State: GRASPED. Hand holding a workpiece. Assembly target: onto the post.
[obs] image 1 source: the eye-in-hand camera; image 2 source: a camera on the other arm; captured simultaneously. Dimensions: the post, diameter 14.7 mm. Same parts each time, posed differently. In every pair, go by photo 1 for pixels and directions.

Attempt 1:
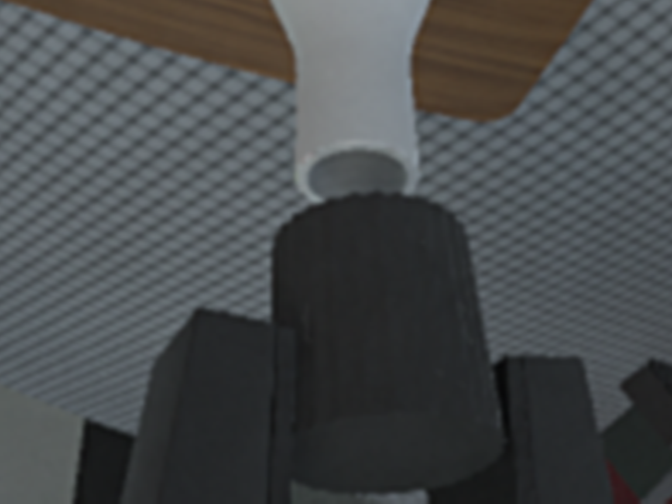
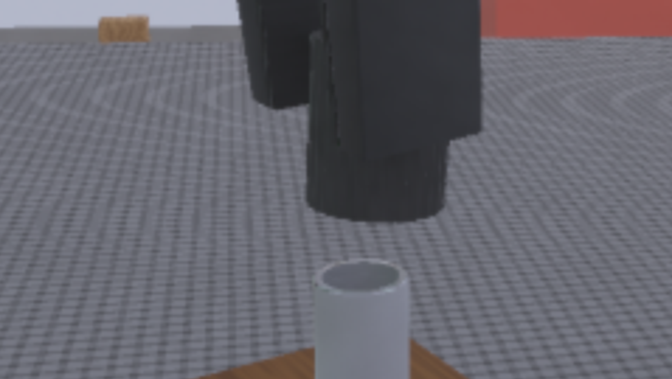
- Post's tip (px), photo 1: (357, 179)

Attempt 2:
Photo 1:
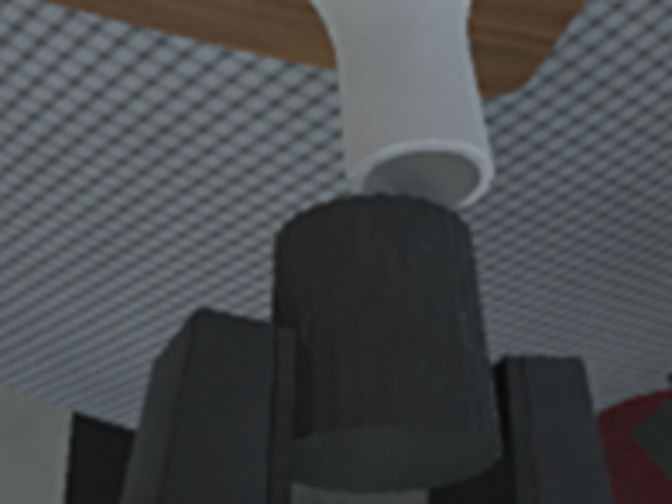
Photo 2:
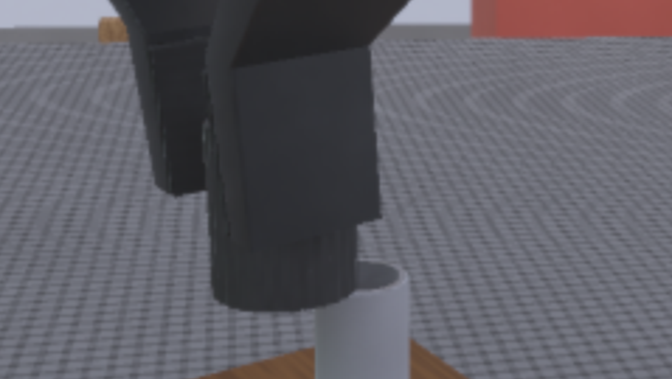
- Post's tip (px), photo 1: (421, 184)

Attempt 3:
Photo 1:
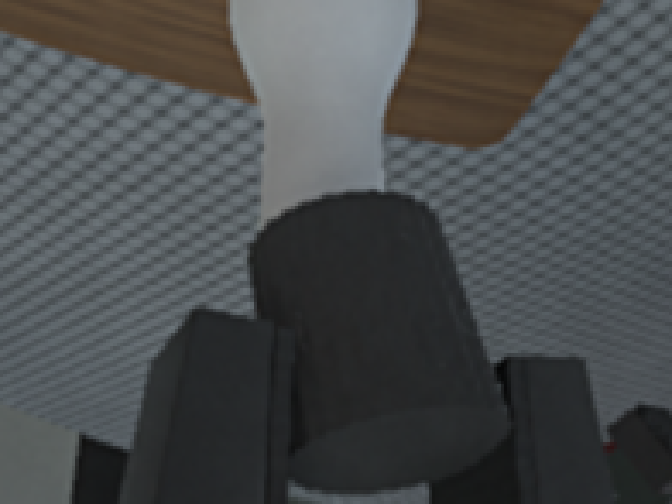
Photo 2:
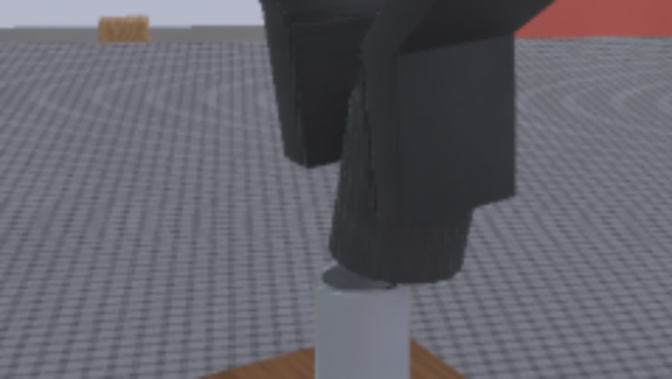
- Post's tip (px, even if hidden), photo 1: (323, 255)

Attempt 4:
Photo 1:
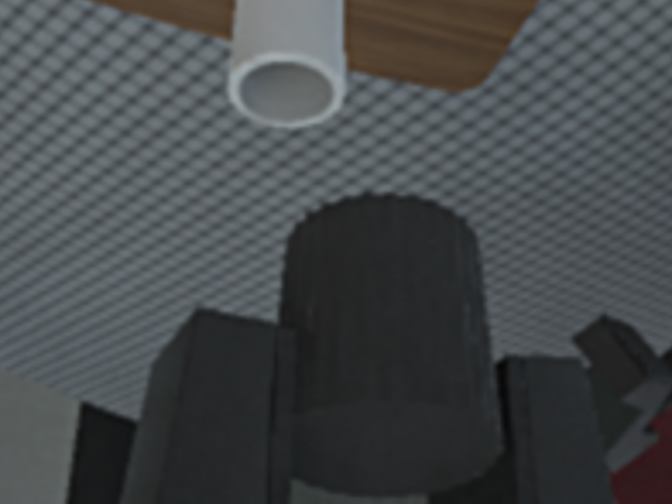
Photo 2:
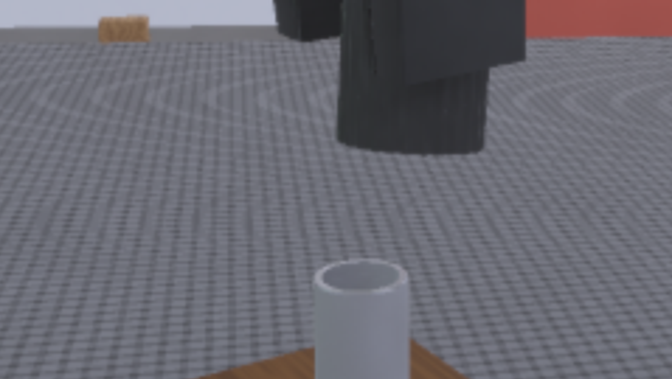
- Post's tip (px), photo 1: (285, 93)

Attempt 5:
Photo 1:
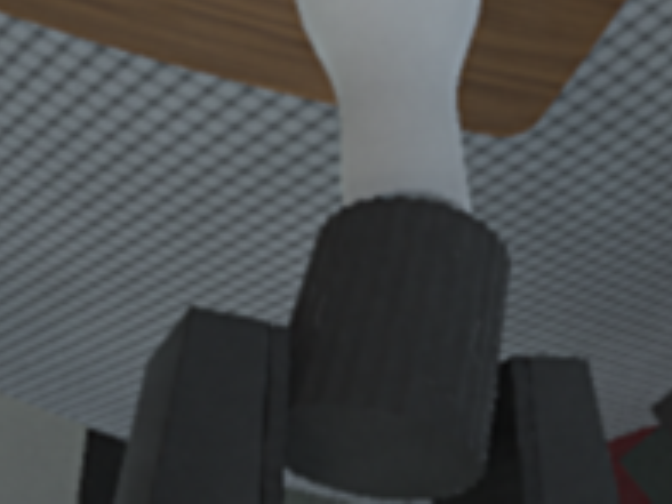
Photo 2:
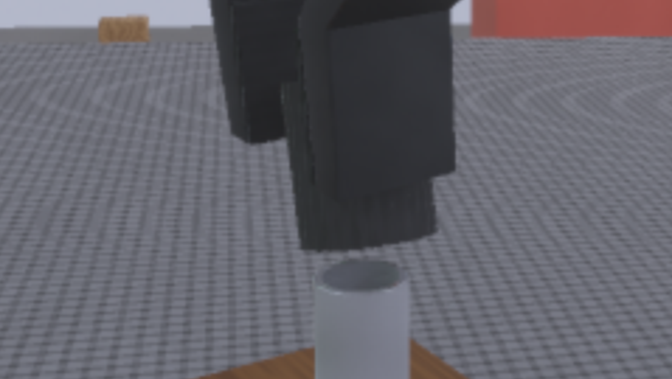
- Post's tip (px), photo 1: (407, 227)

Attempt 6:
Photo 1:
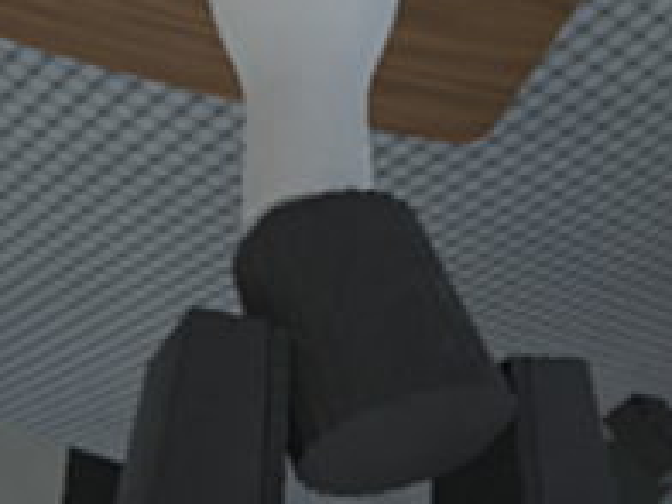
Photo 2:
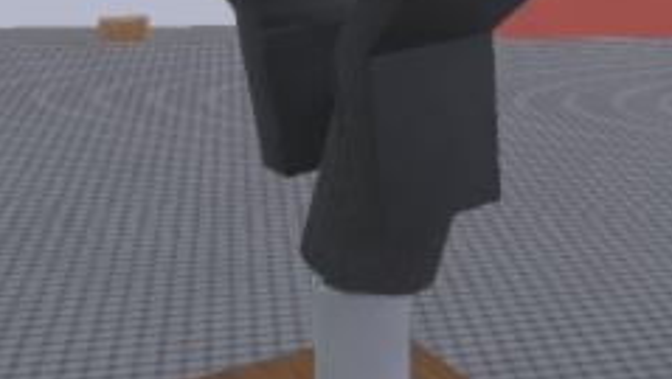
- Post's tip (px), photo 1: (309, 230)
